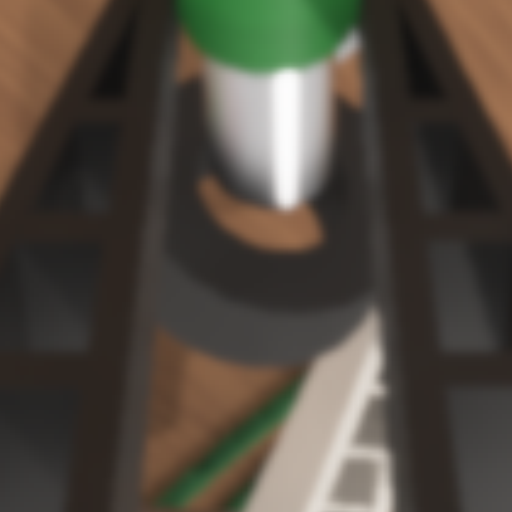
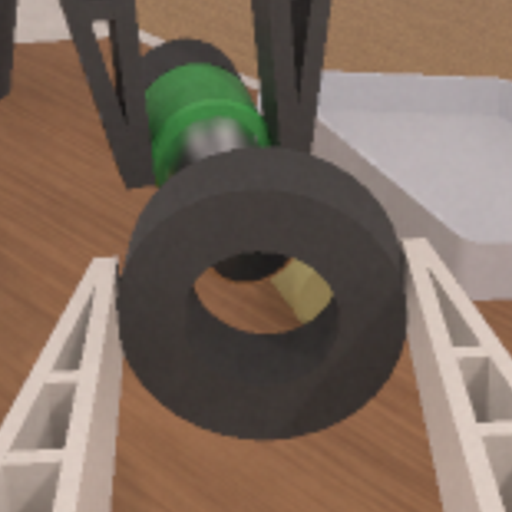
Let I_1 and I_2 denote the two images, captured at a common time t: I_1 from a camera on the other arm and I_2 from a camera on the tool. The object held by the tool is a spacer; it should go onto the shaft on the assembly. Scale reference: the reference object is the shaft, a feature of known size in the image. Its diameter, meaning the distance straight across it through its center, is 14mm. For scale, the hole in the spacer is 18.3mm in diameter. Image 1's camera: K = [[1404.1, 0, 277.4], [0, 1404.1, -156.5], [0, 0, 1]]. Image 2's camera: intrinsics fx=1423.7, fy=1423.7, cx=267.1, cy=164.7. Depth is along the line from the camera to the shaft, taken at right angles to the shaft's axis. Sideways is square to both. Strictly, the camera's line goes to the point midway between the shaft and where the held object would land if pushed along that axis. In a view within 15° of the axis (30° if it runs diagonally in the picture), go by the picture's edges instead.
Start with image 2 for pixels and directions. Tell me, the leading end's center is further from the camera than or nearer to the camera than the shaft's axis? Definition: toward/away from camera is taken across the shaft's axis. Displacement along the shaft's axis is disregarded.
Further
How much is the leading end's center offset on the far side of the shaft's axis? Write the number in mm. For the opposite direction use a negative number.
1.5
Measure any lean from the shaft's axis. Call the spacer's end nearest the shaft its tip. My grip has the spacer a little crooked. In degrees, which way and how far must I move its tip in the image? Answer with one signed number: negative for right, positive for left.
14°
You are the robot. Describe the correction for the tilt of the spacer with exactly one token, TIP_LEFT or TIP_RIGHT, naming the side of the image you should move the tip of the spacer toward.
TIP_LEFT
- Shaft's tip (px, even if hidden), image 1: (269, 161)
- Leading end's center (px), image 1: (273, 179)
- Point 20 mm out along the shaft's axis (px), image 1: (270, 259)
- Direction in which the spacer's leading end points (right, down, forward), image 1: [0.25, -0.73, -0.63]
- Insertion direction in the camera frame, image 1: [0.00, -0.75, -0.66]
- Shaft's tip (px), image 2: (250, 240)
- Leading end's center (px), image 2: (264, 270)
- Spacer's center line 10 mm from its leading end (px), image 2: (261, 312)
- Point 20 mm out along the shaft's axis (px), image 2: (287, 321)
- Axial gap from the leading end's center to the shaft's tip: 5.5 mm
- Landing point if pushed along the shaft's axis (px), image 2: (254, 249)
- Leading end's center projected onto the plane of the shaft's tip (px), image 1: (273, 150)
